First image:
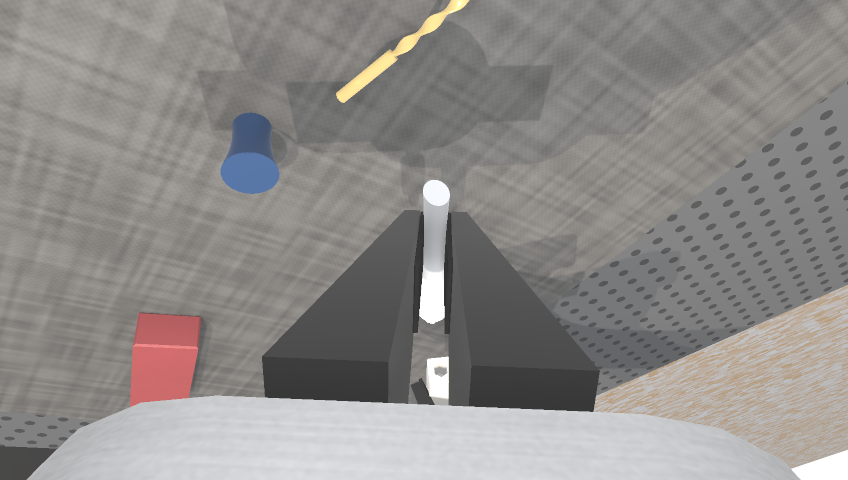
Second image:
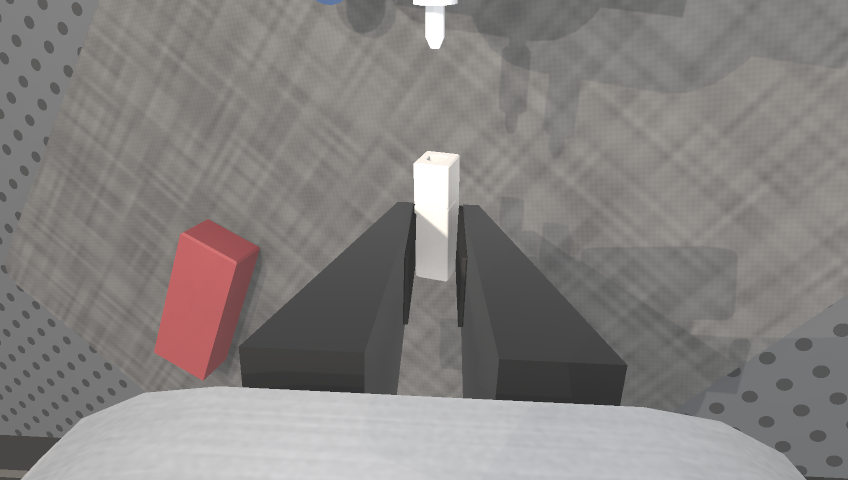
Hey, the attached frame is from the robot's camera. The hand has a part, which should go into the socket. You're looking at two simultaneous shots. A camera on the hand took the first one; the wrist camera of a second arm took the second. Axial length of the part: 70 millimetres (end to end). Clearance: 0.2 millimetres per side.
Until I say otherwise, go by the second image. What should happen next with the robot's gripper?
Twist the part 10° clockwise, as seen from its tail end. Shift the part 8.4 mm toward the camera. Then guide it straight in.
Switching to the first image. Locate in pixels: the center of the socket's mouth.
(440, 369)
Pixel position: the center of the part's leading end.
(431, 320)
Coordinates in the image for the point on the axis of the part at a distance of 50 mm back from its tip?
(434, 238)
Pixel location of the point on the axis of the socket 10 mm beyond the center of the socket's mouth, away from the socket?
(441, 359)
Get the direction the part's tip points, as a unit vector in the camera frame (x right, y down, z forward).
[-0.01, 0.57, 0.82]
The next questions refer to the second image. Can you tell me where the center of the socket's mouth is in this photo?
(436, 158)
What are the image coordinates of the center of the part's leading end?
(435, 48)
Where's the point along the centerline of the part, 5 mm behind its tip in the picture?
(435, 27)
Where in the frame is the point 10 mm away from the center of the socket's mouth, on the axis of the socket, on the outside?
(436, 120)
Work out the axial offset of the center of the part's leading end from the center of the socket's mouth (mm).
26.0 mm
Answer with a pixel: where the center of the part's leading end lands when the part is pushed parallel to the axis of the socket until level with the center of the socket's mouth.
(435, 147)
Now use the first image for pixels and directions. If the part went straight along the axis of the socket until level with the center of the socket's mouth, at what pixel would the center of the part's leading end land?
(430, 351)
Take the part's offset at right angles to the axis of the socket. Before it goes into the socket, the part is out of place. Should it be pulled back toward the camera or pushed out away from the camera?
Pulled back
